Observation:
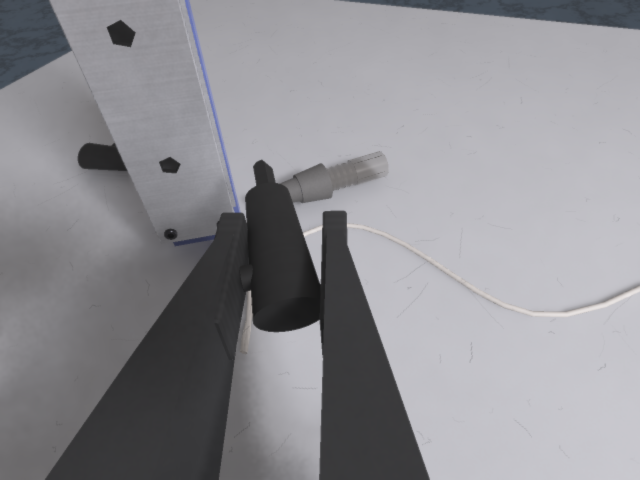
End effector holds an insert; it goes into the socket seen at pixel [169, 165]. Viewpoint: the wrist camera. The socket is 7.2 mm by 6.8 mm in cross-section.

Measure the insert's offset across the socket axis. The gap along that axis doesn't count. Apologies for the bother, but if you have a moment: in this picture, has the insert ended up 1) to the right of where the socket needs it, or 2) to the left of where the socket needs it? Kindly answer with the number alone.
1

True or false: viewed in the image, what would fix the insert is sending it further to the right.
False

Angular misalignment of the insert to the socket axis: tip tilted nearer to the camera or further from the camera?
Nearer

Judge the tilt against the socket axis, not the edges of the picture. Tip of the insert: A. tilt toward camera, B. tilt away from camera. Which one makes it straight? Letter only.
B

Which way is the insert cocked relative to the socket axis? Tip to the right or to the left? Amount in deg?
0°

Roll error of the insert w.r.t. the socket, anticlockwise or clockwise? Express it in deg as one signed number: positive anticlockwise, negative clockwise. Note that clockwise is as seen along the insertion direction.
0

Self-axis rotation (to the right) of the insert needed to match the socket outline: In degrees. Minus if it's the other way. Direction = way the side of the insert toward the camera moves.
0

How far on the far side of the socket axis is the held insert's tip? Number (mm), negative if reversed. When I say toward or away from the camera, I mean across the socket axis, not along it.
-13.5

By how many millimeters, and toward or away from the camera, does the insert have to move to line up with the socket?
13.5 mm away from the camera.

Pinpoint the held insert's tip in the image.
[260, 163]

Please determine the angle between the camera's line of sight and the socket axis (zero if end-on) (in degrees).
35°

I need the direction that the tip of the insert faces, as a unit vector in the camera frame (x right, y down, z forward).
[-0.21, -0.73, 0.65]

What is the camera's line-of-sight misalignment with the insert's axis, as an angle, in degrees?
37°

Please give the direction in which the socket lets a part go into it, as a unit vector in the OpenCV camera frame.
[-0.21, -0.71, 0.67]

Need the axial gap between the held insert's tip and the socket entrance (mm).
18.8 mm

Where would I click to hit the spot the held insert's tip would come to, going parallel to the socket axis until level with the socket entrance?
[254, 131]

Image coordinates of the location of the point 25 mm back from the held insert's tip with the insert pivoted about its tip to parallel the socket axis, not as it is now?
[271, 215]
